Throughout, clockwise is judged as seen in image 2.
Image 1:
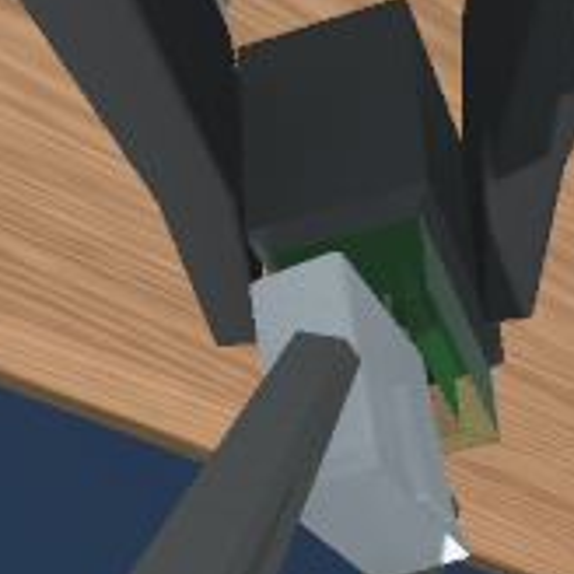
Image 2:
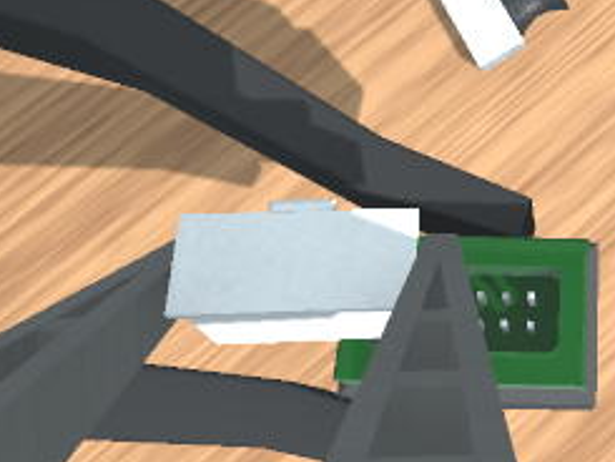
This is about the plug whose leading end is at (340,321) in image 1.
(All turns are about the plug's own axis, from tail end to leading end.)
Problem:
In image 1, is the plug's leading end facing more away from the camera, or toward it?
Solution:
Away

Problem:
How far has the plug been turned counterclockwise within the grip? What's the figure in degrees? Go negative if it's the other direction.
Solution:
+2
